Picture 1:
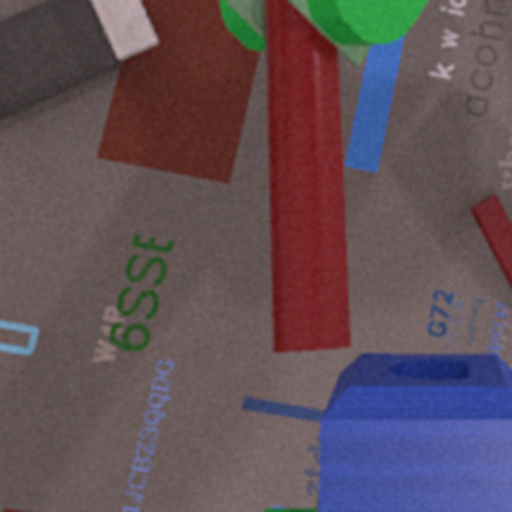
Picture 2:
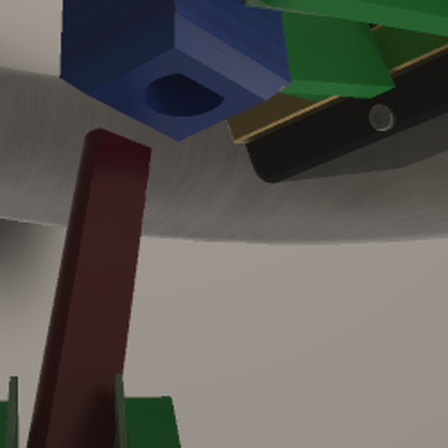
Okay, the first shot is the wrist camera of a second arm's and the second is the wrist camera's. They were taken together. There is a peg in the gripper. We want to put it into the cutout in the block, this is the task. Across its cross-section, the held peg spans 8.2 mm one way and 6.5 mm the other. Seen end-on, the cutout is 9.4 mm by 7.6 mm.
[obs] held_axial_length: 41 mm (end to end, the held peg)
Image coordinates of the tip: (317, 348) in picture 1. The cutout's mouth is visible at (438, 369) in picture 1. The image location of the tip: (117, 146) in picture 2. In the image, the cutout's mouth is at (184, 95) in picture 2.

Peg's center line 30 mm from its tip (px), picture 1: (306, 35)
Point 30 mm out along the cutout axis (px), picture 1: (439, 48)
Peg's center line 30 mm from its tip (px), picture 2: (74, 418)
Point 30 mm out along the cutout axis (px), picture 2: (200, 378)
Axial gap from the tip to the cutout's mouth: 2 mm
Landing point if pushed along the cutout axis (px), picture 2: (117, 132)
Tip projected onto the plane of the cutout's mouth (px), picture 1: (317, 370)

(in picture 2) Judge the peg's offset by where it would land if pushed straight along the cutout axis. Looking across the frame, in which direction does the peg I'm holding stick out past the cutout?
To the left.

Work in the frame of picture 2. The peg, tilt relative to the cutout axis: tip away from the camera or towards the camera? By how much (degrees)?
Away, 3 deg

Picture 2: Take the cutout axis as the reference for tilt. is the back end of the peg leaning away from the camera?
no

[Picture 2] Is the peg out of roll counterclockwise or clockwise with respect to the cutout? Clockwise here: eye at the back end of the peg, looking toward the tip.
Counterclockwise

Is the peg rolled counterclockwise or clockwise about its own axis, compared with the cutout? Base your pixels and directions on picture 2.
Counterclockwise

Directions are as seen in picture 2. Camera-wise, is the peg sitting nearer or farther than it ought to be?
farther

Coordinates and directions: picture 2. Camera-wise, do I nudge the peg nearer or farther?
nearer

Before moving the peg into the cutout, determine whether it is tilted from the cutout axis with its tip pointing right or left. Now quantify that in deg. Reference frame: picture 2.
Right, 8 deg

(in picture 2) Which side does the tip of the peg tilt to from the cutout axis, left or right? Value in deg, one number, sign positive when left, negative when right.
-8
